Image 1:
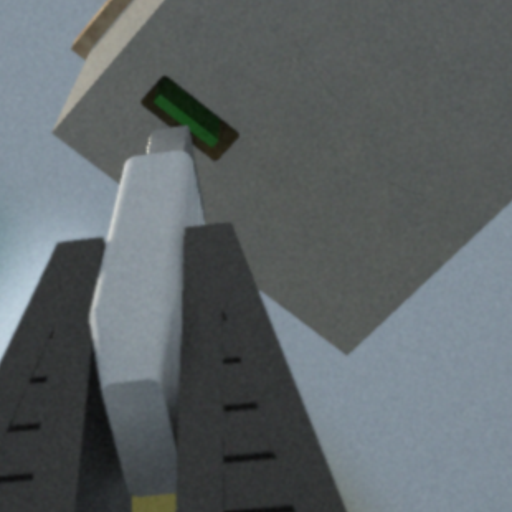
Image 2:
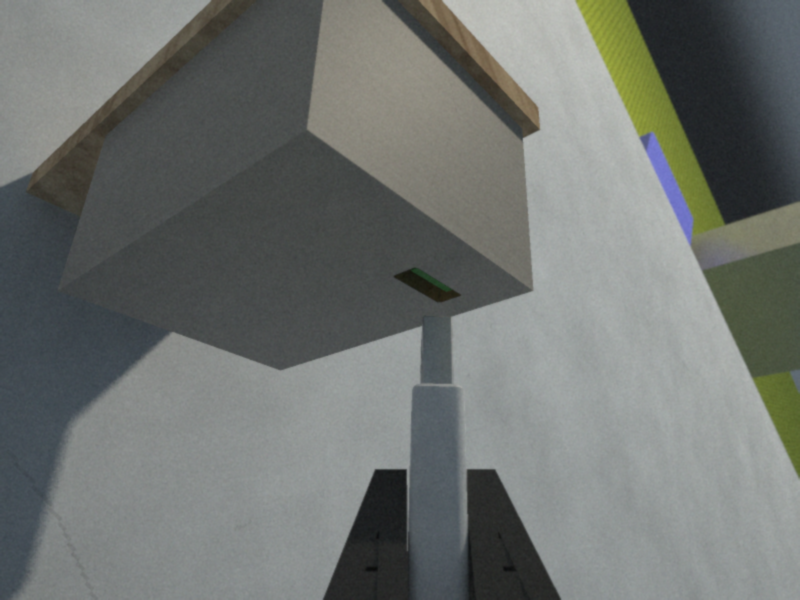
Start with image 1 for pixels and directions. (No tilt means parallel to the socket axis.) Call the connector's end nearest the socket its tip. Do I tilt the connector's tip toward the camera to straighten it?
No.
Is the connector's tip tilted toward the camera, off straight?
Yes.
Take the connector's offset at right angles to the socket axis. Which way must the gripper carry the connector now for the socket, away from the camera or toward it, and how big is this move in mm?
Toward the camera, 3 mm.
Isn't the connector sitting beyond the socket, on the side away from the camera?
Yes
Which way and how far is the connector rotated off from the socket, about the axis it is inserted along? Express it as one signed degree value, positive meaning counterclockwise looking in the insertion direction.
-41°
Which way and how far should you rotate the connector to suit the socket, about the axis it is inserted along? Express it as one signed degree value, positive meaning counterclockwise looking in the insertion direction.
+41°
